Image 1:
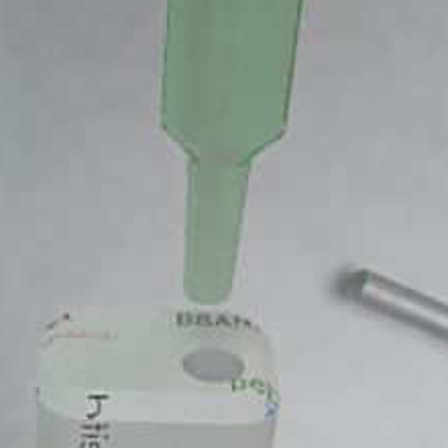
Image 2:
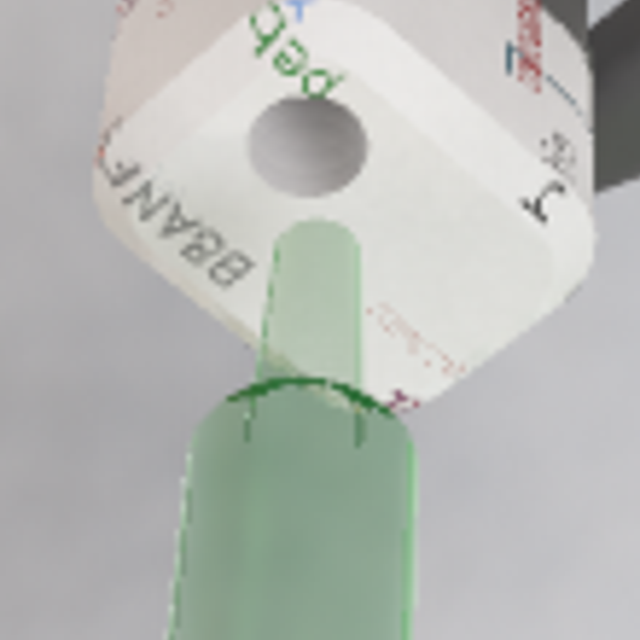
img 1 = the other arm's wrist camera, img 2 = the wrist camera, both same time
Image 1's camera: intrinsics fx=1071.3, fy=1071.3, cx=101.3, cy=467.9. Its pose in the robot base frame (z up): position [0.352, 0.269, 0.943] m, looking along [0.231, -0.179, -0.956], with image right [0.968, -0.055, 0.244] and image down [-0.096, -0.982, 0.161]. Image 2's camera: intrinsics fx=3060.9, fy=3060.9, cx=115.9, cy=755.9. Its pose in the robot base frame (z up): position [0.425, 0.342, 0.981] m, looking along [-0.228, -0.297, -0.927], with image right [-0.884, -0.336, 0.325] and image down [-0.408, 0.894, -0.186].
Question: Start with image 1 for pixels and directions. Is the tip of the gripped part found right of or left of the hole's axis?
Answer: left
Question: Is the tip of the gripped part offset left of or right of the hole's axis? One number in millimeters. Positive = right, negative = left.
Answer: -1.4
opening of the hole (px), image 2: (307, 146)
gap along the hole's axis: 8.7 mm
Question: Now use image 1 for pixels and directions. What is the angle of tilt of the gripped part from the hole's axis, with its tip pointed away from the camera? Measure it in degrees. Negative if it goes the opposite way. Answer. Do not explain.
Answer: 0
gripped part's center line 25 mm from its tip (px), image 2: (295, 568)
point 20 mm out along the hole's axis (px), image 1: (231, 188)
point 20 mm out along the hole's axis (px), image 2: (289, 372)
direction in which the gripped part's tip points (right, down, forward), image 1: [-0.02, 0.77, 0.63]
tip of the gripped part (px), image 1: (206, 293)
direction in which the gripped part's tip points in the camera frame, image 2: [0.09, -0.71, 0.70]
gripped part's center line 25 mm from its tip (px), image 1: (230, 40)
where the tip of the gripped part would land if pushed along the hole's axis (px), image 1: (200, 364)
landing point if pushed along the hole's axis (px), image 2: (324, 162)
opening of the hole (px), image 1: (213, 365)
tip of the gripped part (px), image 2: (317, 255)
